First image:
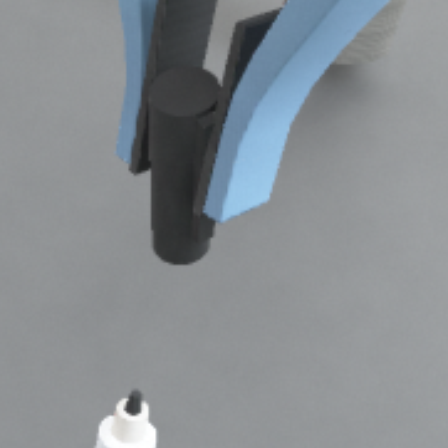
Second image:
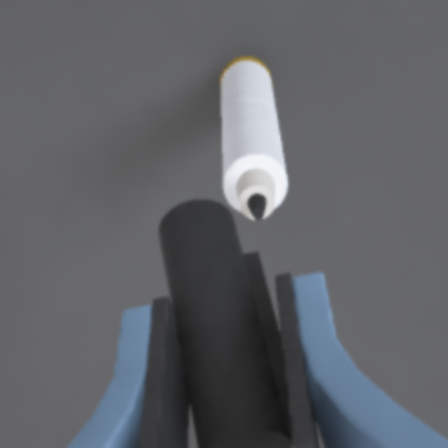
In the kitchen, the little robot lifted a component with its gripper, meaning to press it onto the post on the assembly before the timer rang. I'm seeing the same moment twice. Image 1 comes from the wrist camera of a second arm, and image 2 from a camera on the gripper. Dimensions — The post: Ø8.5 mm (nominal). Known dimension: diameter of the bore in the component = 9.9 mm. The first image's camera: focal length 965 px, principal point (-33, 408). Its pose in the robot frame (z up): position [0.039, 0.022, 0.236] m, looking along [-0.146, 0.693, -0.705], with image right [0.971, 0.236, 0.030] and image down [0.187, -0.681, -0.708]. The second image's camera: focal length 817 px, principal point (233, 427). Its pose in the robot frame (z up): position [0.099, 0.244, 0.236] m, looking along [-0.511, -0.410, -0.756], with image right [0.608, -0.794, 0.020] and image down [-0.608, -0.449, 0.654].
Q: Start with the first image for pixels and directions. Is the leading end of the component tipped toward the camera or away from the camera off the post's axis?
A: Away
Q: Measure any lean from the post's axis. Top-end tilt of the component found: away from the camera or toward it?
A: The top end is tilted 18.2° toward the camera.
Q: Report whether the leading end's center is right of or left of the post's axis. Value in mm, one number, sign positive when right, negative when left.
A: +3
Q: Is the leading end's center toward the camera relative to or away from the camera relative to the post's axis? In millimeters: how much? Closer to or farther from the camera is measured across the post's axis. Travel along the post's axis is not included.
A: 17 mm away
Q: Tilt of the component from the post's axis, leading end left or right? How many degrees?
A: 7.1° right
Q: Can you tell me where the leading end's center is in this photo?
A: (181, 242)
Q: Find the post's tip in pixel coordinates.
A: (136, 393)
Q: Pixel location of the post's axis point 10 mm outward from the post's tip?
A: (143, 361)
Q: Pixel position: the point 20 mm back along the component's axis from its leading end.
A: (182, 181)
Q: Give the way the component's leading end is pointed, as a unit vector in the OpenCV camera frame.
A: [0.17, 0.48, 0.86]
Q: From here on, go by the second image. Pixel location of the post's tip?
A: (258, 213)
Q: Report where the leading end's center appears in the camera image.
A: (196, 227)
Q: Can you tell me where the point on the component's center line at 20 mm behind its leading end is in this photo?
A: (216, 320)
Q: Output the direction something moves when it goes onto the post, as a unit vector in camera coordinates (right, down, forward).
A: [-0.02, -0.65, 0.76]
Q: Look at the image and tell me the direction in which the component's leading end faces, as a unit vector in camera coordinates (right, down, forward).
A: [-0.18, -0.84, 0.52]
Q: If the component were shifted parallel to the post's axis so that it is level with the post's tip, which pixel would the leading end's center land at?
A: (198, 152)
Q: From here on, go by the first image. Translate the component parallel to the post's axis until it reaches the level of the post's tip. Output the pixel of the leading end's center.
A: (157, 348)
